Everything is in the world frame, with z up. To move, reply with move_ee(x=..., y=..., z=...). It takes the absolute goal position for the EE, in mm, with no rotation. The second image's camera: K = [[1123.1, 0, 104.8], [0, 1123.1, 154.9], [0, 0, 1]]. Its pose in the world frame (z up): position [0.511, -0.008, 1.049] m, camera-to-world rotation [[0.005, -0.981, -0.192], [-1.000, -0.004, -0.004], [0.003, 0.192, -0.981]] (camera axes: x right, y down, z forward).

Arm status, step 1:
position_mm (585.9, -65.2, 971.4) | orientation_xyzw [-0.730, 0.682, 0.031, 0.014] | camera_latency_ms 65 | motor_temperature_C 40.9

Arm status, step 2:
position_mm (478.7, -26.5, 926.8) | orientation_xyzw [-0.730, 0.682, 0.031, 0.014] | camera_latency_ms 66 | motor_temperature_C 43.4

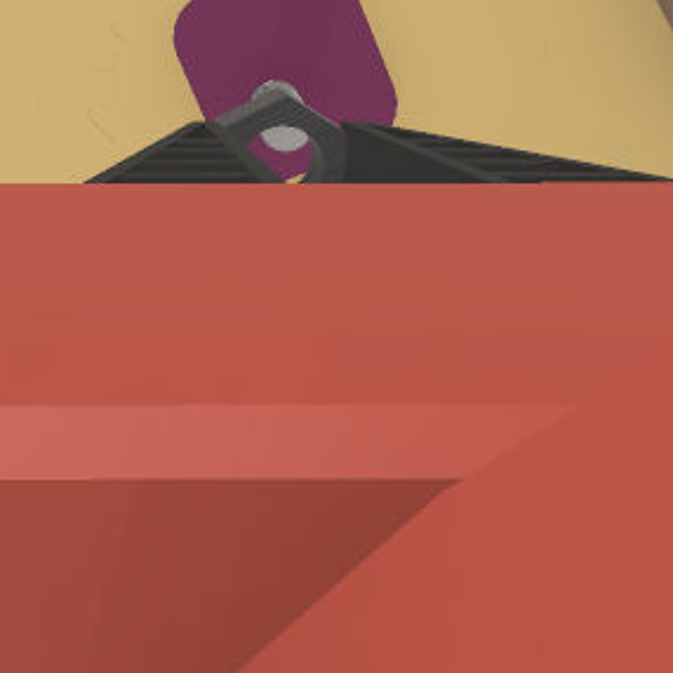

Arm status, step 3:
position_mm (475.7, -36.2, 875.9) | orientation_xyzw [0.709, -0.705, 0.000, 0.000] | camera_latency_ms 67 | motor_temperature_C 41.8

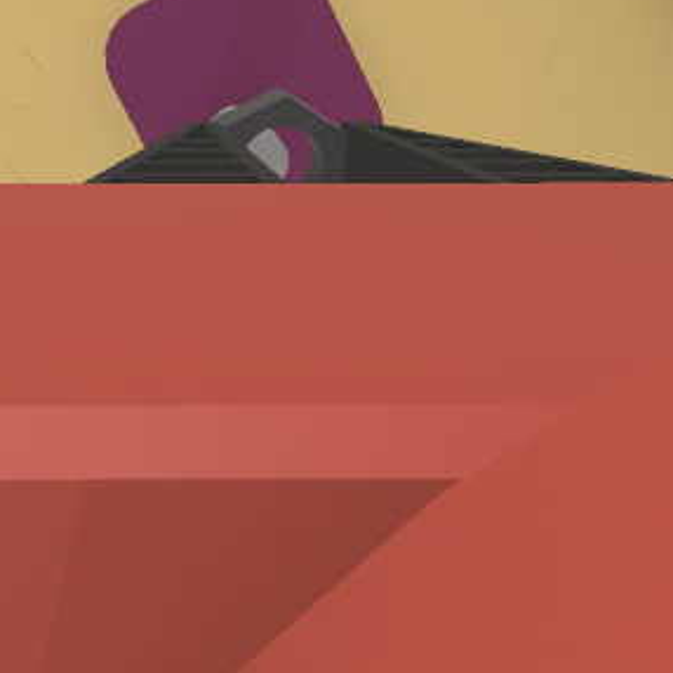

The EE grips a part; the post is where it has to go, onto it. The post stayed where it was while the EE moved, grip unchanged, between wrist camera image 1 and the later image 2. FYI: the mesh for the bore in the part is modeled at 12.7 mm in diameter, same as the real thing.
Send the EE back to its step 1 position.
move_ee(x=585.9, y=-65.2, z=971.4)
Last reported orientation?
[0.709, -0.705, 0.000, 0.000]
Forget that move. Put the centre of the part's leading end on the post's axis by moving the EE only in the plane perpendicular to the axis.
move_ee(x=472.4, y=-34.8, z=875.9)
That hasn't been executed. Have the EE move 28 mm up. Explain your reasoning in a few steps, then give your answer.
Now at (475.7, -36.2, 875.9)
Move by (0.0, 0.0, 28.0)
x: 475.7 + 0.0 = 475.7
y: -36.2 + 0.0 = -36.2
z: 875.9 + 28.0 = 903.9
Answer: move_ee(x=475.7, y=-36.2, z=903.9)
